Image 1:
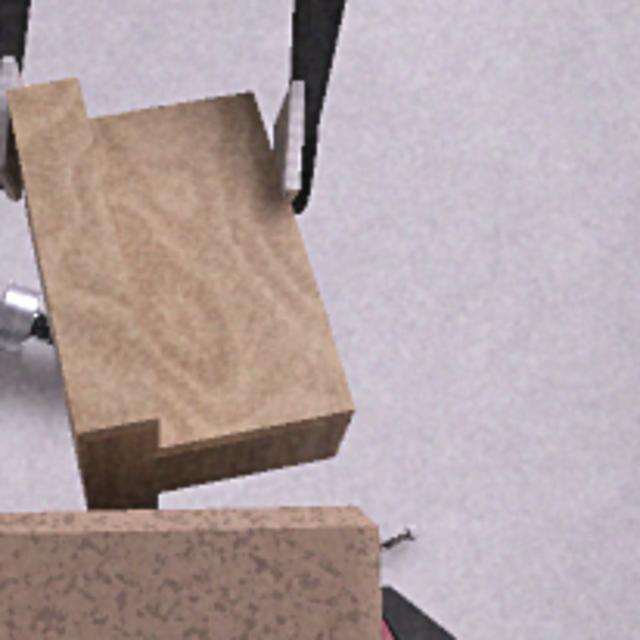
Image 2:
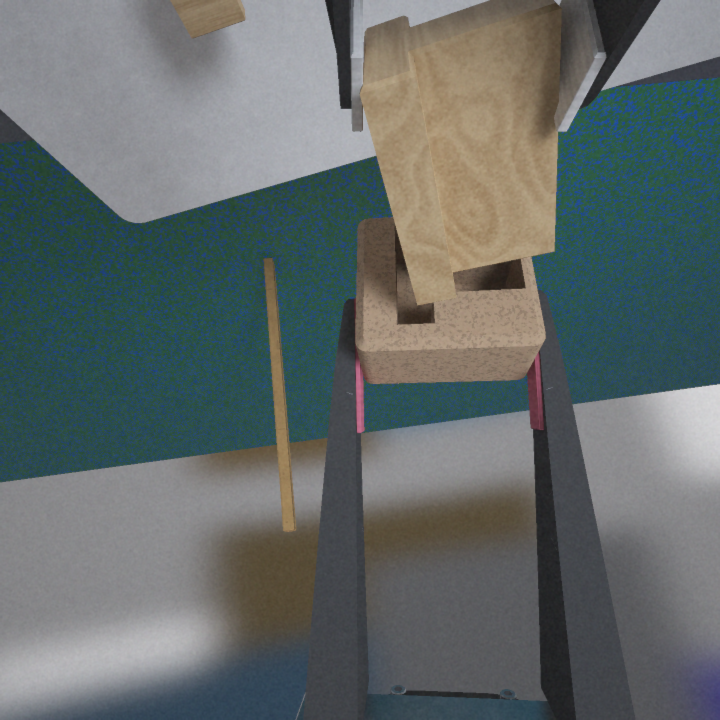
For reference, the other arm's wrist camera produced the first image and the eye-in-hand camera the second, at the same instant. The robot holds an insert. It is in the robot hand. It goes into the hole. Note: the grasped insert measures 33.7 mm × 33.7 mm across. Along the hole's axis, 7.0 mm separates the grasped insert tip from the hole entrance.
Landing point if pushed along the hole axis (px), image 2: (475, 267)
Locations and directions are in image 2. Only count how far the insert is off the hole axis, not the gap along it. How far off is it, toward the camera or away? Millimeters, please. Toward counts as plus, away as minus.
-1.2 mm
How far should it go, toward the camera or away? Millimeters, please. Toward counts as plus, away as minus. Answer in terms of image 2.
+1.2 mm
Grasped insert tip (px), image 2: (478, 250)
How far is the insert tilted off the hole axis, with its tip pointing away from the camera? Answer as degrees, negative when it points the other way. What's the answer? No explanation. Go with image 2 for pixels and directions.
-11
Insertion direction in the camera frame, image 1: [0.02, 0.99, -0.10]
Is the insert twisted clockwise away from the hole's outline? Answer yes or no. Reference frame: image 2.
No
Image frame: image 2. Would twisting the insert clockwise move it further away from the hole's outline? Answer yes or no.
No
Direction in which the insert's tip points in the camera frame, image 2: [0.29, 0.62, 0.73]
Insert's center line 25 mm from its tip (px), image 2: (467, 159)
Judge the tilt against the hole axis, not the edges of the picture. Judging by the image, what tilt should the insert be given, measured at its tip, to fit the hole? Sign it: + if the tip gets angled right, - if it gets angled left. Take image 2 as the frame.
-14°
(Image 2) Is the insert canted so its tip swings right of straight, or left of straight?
Right
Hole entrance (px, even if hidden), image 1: (181, 521)
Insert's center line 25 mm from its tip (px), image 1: (174, 291)
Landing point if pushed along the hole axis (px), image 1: (219, 520)
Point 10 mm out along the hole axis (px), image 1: (180, 441)
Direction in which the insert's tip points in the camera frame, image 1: [0.20, 0.92, -0.34]
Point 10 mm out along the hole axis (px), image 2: (461, 244)
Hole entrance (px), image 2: (457, 268)
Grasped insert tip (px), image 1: (218, 464)
